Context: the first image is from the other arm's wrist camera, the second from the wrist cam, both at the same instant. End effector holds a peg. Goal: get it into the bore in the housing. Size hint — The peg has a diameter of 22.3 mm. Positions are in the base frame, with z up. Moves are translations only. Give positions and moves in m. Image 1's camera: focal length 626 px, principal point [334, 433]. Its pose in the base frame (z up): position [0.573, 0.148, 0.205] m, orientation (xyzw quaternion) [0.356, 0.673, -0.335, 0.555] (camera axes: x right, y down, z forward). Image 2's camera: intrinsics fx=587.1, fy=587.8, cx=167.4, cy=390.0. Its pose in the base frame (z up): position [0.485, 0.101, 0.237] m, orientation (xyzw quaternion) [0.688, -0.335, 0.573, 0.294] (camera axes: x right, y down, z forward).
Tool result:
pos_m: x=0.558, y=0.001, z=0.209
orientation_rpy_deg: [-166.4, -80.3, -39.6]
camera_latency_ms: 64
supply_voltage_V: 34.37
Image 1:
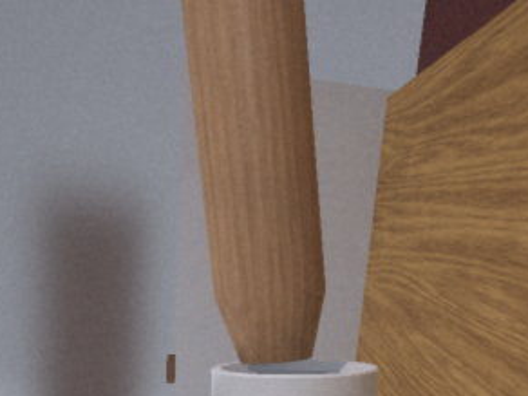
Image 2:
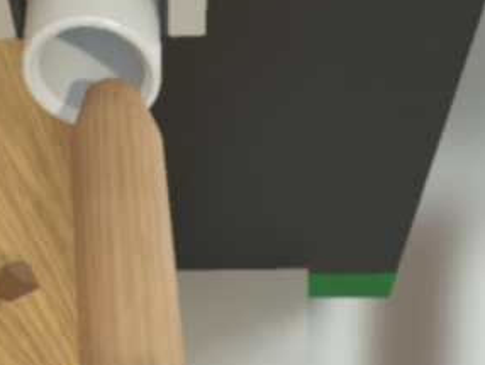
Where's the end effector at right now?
x=0.558, y=0.001, z=0.209

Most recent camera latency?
64 ms
